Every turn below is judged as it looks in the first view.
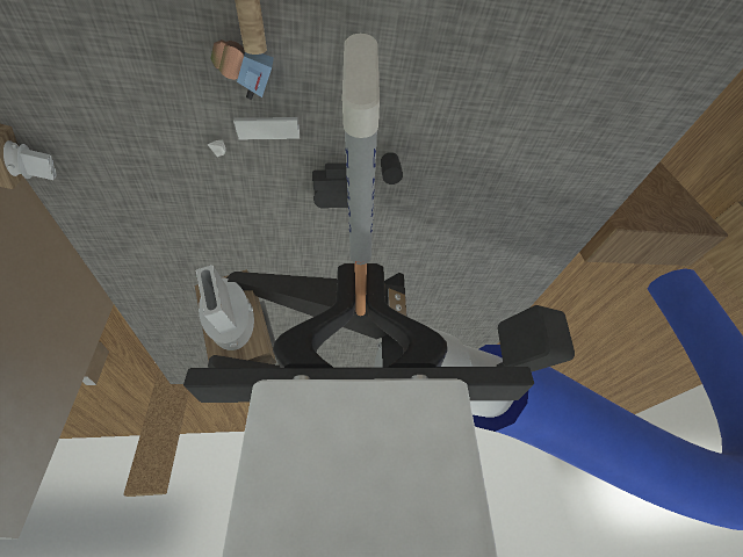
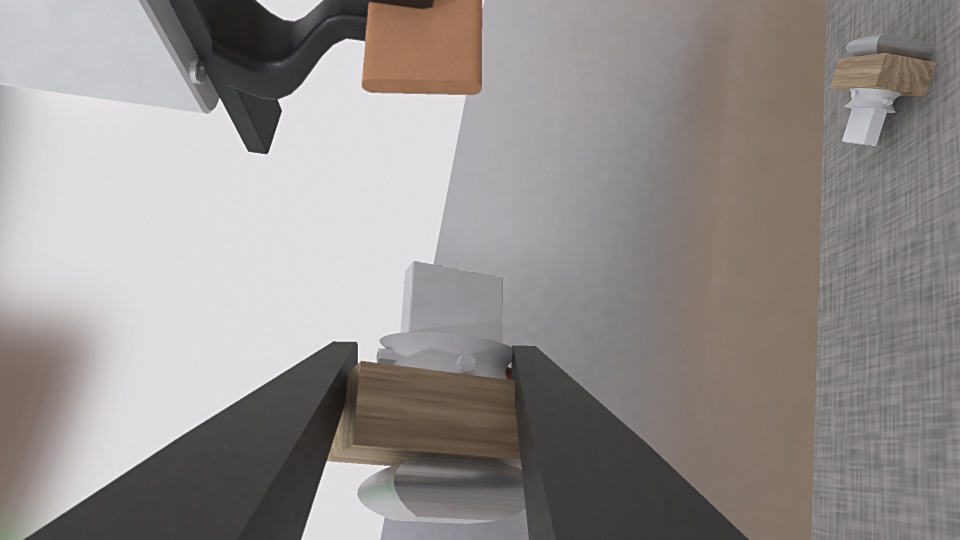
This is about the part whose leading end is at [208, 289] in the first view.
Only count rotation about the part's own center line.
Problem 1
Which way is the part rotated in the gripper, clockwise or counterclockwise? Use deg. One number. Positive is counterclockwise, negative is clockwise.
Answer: 21
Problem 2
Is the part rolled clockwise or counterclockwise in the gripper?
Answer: counterclockwise
